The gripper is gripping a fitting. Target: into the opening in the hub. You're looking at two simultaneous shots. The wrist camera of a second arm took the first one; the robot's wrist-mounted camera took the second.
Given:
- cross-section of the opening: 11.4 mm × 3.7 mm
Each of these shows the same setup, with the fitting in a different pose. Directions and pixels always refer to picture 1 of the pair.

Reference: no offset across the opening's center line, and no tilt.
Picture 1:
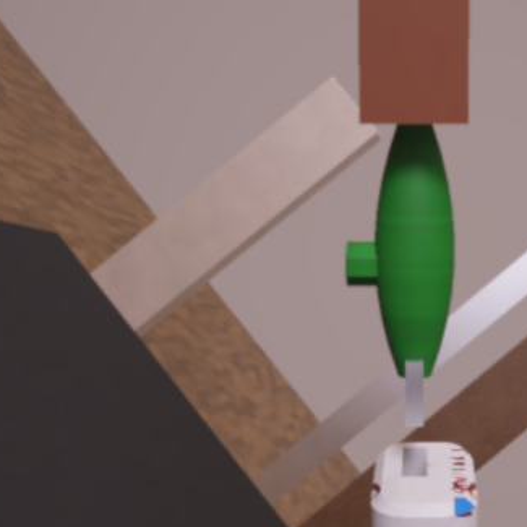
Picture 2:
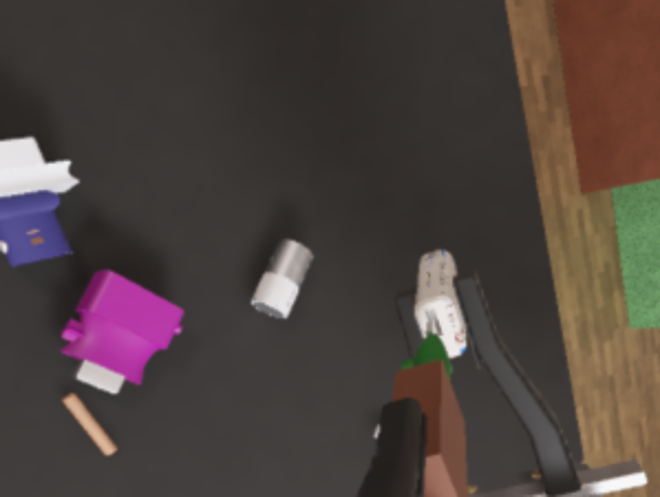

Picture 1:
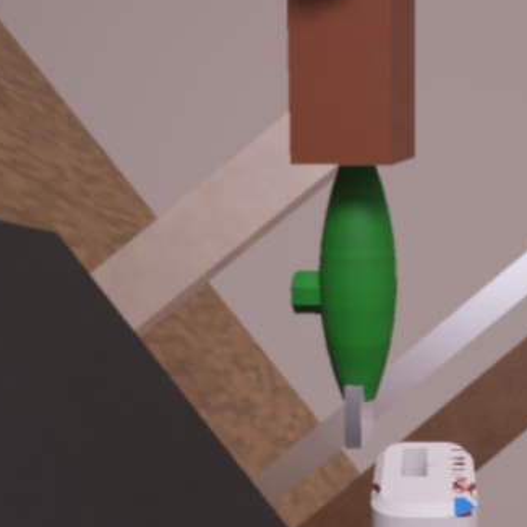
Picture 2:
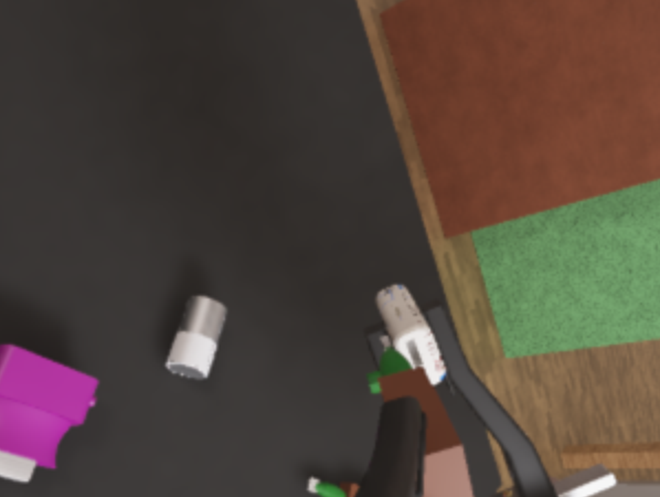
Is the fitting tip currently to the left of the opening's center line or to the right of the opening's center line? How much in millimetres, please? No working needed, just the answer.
left, 8.3 mm

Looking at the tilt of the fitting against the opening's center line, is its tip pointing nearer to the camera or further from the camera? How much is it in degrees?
0°

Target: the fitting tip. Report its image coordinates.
[359, 437]

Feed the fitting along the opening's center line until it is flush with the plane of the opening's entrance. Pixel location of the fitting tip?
[359, 445]

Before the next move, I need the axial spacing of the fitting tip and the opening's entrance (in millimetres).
1.4 mm

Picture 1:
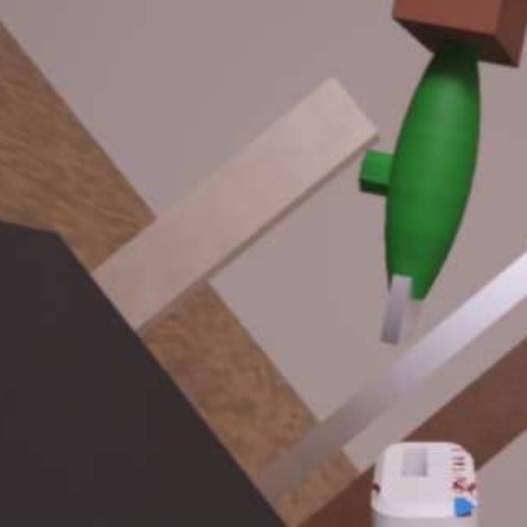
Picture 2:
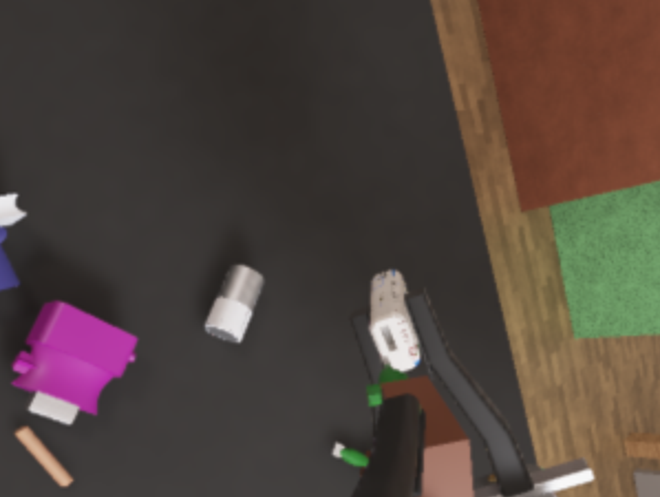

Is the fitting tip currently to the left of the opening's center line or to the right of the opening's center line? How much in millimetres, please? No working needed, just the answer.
left, 2.4 mm

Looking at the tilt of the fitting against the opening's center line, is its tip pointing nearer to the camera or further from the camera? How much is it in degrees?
nearer, 5°

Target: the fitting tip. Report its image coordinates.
[397, 339]

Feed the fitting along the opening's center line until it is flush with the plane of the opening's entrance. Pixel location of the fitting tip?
[398, 466]

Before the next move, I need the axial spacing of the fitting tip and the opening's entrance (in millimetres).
19.1 mm

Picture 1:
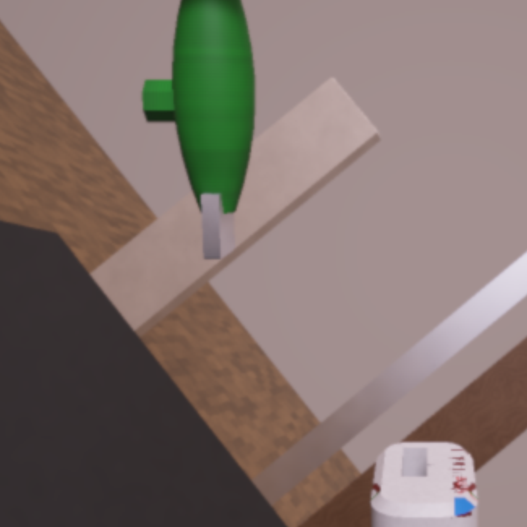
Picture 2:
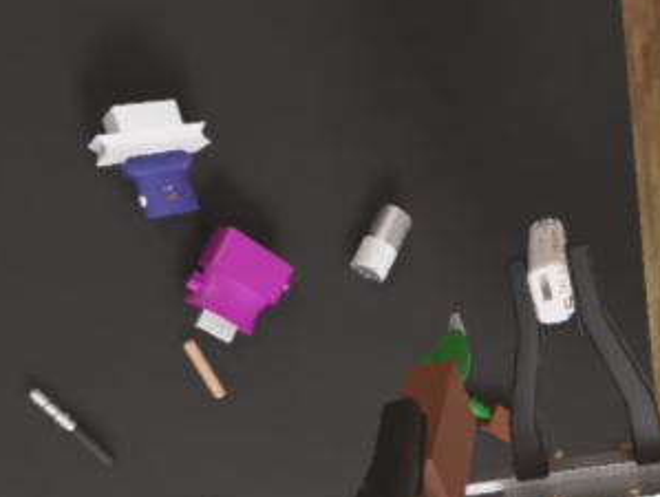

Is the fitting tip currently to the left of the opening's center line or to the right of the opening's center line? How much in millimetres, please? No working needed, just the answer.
left, 28.3 mm

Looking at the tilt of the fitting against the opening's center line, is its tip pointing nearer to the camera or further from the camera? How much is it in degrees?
0°

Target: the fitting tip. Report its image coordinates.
[219, 254]

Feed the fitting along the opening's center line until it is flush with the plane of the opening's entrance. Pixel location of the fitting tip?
[225, 445]

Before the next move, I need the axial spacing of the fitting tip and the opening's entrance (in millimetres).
29.9 mm

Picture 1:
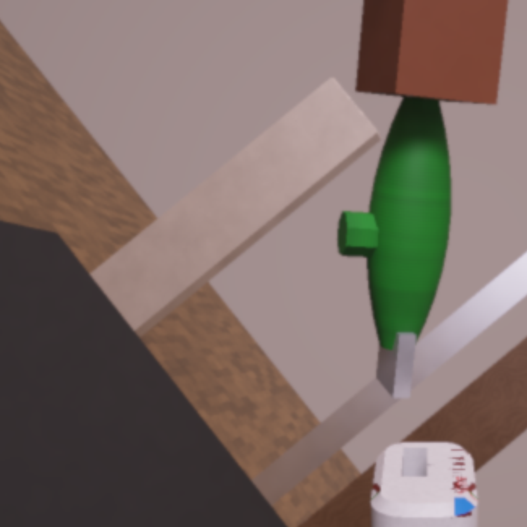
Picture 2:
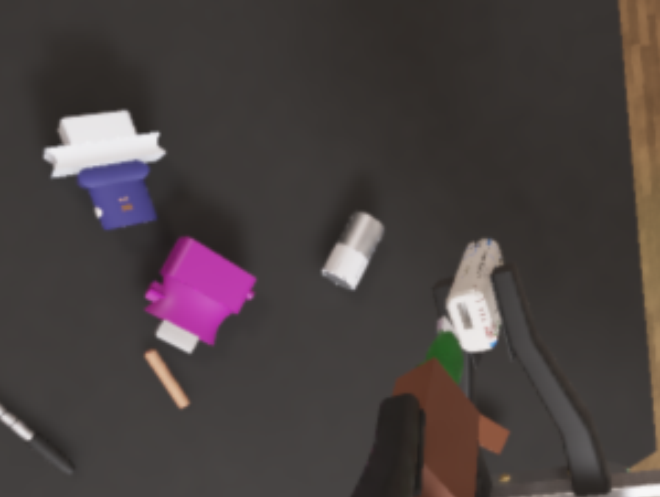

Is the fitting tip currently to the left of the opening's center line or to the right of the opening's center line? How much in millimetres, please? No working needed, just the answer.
left, 3.3 mm

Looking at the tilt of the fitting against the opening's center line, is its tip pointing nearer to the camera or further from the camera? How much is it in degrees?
0°

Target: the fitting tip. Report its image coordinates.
[392, 387]

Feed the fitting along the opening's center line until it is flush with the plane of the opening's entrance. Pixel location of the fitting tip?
[392, 457]

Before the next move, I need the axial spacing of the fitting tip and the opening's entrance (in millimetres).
10.8 mm
